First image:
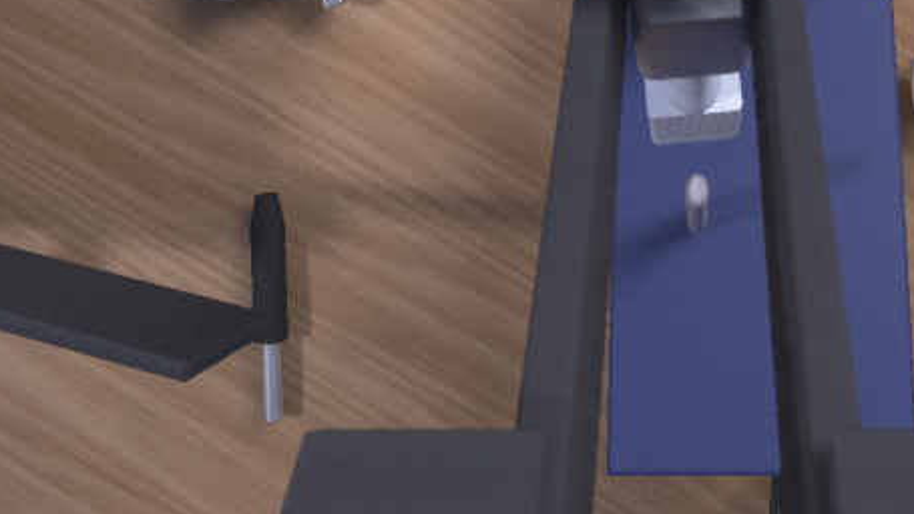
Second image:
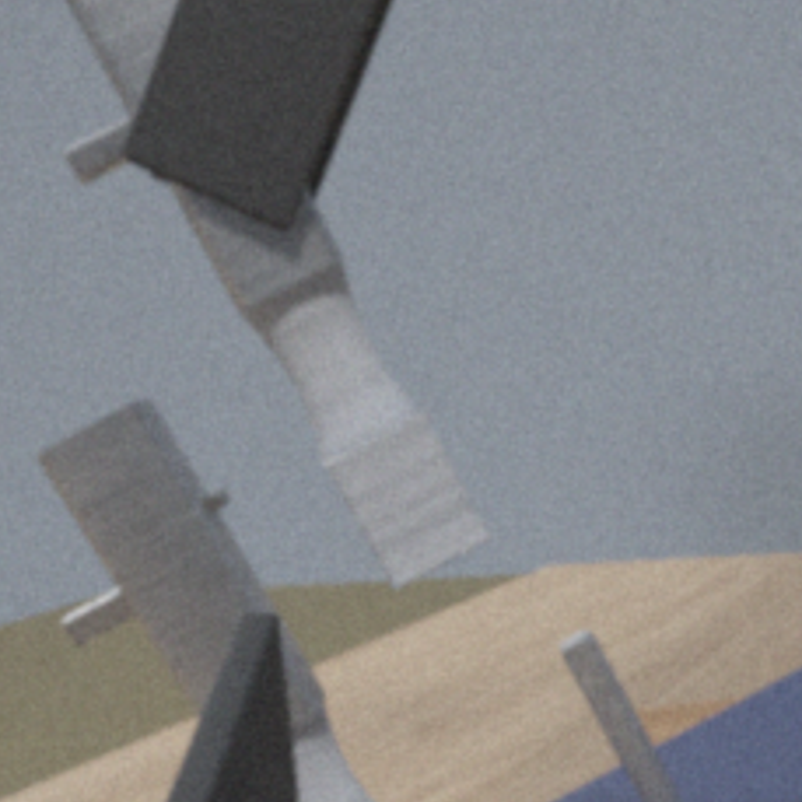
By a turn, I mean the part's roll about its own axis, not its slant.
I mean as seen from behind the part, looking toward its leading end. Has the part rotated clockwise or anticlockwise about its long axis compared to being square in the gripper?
Anticlockwise

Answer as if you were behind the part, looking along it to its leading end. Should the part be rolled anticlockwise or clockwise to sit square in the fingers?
Clockwise
